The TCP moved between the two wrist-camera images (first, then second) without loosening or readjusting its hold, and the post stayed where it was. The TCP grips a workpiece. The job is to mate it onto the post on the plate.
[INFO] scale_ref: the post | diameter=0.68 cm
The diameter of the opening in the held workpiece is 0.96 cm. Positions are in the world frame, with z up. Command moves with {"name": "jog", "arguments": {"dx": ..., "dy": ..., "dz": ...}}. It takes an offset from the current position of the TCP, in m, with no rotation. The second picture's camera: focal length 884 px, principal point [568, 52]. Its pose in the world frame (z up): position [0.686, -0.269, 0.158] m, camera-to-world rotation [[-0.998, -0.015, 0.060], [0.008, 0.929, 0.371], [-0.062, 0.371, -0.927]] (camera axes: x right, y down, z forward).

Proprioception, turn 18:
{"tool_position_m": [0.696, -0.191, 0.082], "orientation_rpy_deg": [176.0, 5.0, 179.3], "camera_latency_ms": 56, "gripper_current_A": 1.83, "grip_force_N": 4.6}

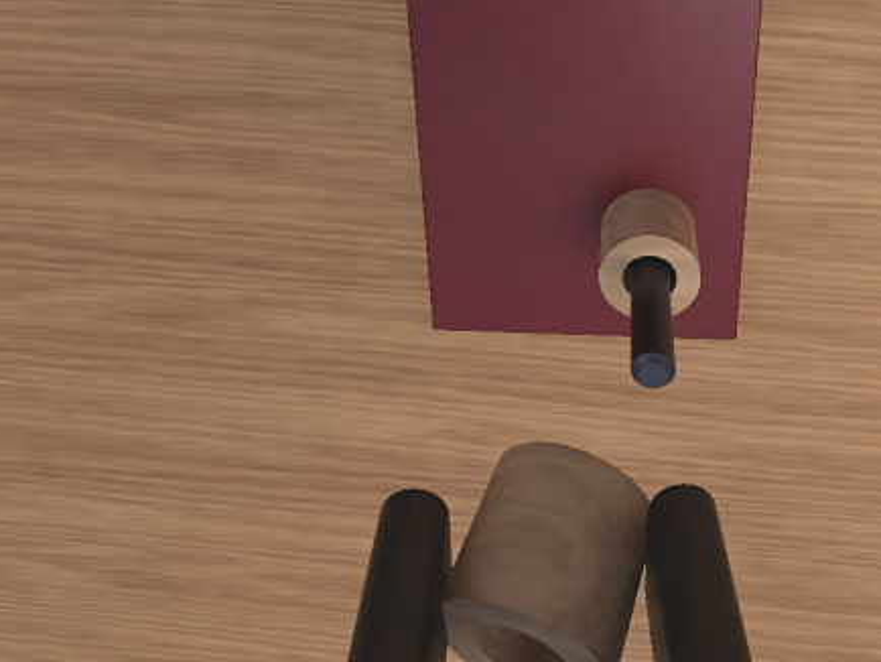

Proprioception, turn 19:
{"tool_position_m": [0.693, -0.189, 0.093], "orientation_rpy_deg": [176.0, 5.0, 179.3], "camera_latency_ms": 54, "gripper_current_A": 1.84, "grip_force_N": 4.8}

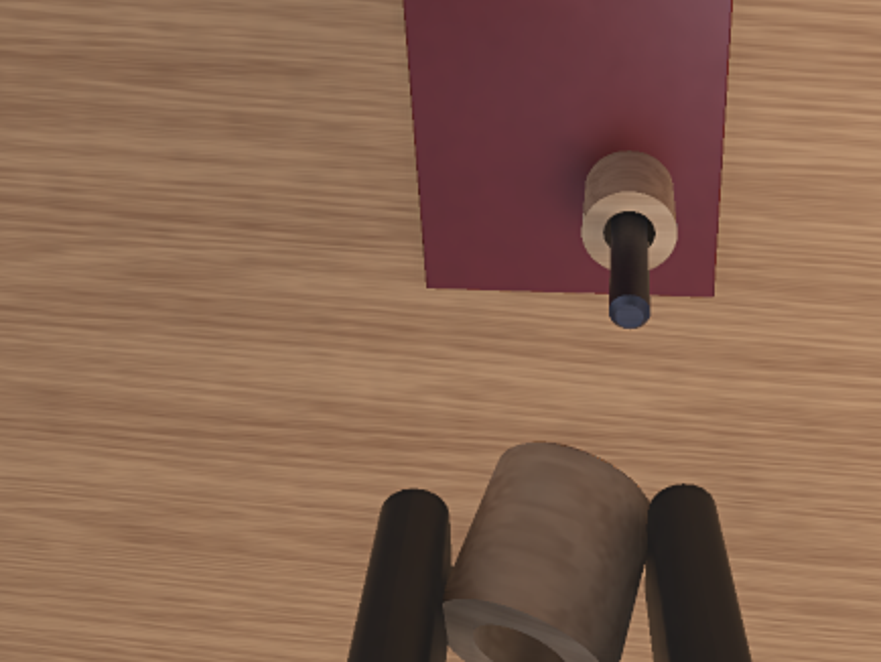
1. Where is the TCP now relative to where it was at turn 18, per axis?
[-0.003, 0.002, 0.011]

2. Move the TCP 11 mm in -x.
{"name": "jog", "arguments": {"dx": -0.011, "dy": 0.000, "dz": 0.000}}
